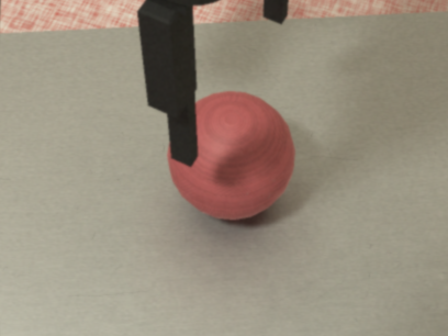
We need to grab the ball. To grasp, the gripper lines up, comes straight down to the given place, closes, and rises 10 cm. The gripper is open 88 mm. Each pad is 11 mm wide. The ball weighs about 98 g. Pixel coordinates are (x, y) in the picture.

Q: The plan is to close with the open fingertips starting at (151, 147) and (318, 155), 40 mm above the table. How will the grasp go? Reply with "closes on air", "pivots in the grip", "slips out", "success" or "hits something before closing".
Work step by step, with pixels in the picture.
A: Way in: clear.
The fingers overlap it by 28 mm from their tips.
Width at the pads: 65 mm
Once gripped, the pads press on it about 10° from head-on.
Weight: about 98 g
Center of mass: (231, 155), 2 mm horizontally from the middle of where it's gripped
The pads can hold that.
Answer: success
